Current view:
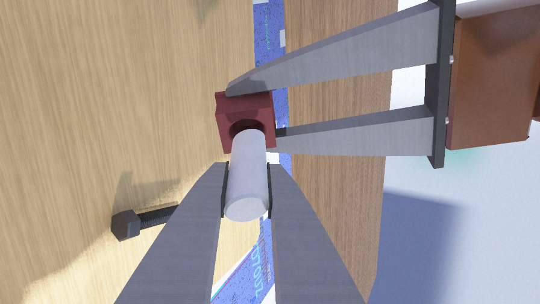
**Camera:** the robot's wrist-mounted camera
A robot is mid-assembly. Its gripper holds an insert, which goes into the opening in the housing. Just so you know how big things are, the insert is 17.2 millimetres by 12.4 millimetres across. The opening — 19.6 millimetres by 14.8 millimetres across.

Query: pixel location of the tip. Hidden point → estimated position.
x=248, y=139
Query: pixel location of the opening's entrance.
x=246, y=131
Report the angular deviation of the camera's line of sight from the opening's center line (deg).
30.1°
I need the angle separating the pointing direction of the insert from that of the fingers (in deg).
0.0°
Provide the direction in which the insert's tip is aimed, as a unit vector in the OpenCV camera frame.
[-0.04, -0.47, 0.88]
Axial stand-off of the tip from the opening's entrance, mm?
10 mm
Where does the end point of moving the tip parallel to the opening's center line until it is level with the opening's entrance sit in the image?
x=248, y=129
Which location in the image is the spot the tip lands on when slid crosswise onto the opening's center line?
x=247, y=141
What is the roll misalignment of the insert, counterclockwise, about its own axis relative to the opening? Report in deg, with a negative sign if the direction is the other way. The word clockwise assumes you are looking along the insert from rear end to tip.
12.1
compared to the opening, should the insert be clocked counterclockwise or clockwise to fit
clockwise
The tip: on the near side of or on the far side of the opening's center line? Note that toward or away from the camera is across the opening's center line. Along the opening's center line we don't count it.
near side
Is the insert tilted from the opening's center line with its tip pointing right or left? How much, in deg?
right, 1.4°
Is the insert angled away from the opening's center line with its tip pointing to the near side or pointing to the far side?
far side
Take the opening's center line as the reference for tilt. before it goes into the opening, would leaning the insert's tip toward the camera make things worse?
no
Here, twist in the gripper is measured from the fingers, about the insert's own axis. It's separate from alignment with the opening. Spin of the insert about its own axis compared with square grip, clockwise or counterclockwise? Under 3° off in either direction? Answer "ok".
counterclockwise
